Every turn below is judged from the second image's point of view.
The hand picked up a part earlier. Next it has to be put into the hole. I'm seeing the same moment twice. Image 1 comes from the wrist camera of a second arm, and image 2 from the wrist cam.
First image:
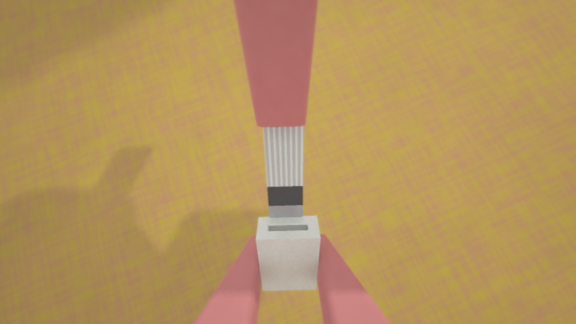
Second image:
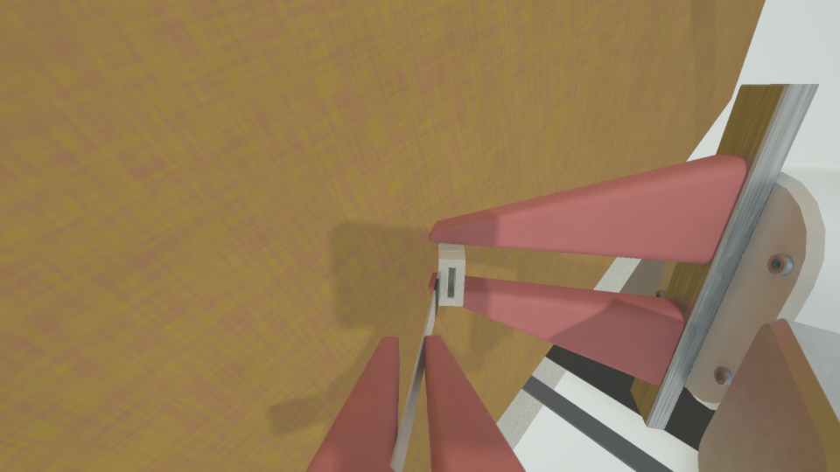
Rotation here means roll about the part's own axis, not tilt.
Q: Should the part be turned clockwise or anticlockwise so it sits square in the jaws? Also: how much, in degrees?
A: 0°
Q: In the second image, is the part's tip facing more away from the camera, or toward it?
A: Away
